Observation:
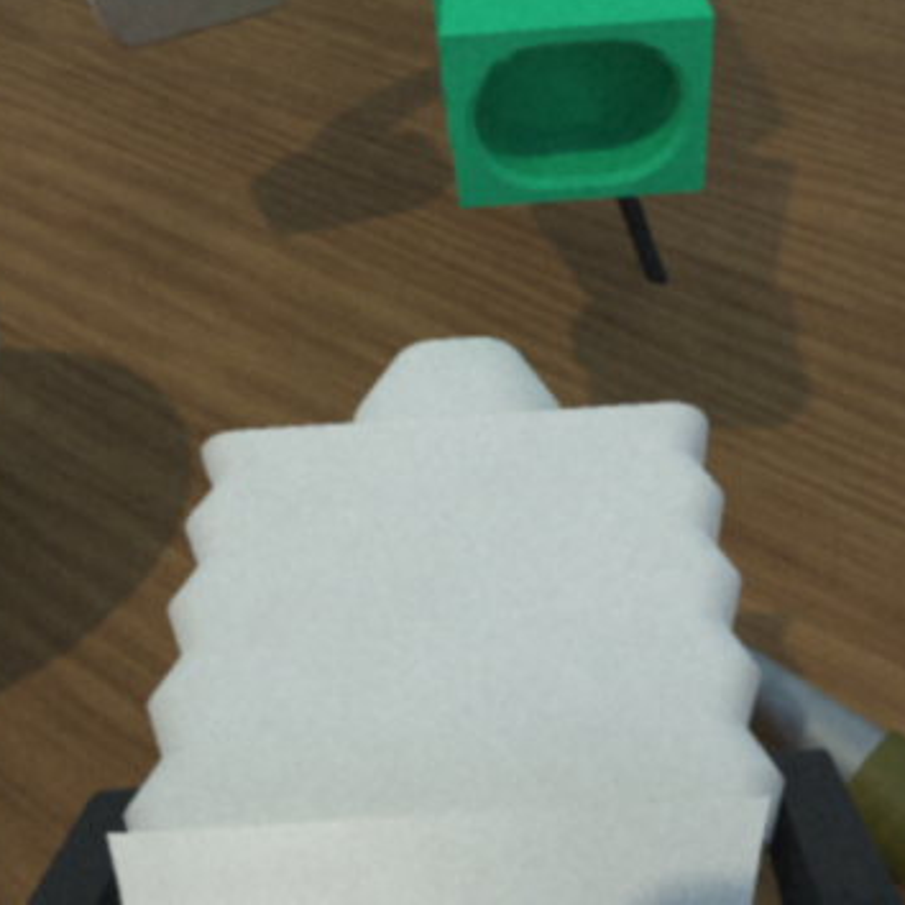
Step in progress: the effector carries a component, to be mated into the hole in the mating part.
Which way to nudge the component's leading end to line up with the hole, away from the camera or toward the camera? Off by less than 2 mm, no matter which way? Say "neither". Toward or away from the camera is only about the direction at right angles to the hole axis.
Toward
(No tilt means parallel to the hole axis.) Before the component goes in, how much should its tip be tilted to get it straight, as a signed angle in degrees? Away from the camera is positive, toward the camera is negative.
+7°
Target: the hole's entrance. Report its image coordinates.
[578, 117]
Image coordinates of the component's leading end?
[458, 367]
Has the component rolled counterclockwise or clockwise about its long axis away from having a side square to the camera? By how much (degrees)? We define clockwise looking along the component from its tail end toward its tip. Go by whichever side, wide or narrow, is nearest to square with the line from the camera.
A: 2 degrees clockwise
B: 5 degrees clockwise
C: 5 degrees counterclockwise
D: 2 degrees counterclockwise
C
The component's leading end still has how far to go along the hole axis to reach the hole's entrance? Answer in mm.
21 mm
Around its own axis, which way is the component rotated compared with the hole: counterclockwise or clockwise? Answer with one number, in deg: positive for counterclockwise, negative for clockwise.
0
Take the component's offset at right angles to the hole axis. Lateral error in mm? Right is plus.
-15 mm
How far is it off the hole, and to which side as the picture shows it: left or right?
15 mm to the left
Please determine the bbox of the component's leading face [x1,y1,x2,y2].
[394, 337, 522, 395]
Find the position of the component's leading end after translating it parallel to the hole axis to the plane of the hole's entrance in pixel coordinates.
[459, 254]
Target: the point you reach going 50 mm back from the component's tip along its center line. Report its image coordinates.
[458, 878]
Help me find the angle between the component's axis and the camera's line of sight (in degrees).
50 degrees
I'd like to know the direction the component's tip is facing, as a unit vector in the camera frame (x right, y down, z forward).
[-0.03, -0.71, 0.70]
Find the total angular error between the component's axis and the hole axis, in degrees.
7 degrees
